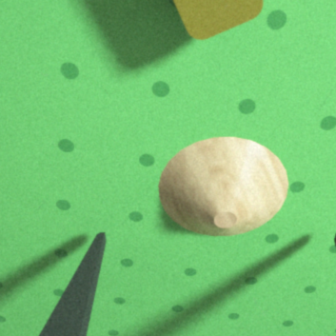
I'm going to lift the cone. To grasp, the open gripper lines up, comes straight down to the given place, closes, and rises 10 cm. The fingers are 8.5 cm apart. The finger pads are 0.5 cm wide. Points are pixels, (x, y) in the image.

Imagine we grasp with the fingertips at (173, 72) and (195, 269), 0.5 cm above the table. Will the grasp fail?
Yes.
